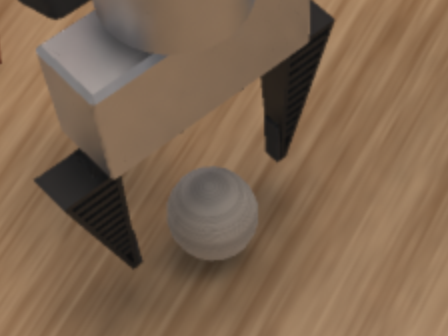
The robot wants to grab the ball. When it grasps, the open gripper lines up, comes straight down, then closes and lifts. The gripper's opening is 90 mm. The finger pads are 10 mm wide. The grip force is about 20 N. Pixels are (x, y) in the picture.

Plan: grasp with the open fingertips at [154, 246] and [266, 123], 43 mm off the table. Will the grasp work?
No.
